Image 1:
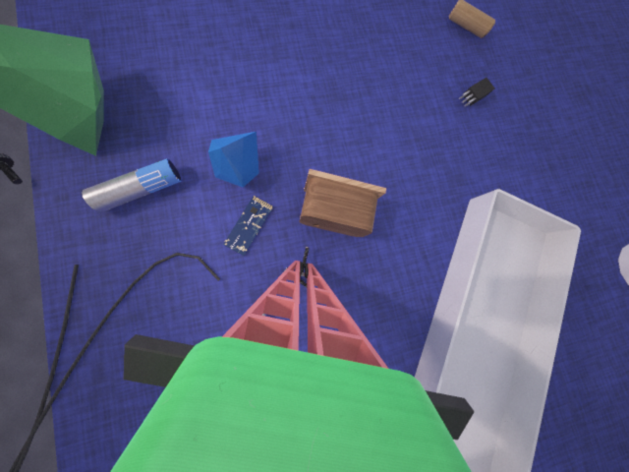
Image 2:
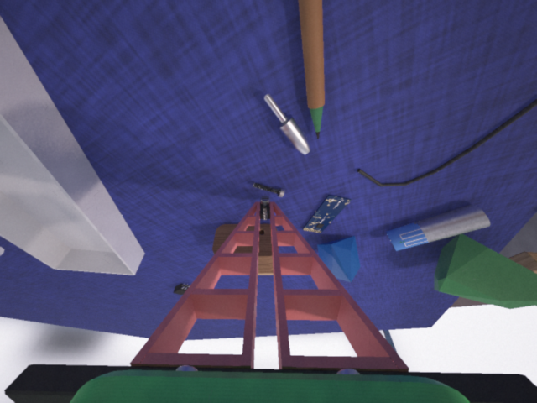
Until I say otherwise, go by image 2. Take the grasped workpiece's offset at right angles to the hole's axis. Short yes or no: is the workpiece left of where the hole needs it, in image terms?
No

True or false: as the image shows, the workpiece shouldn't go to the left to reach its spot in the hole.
False

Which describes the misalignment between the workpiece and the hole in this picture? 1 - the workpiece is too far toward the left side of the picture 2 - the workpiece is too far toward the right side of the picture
2
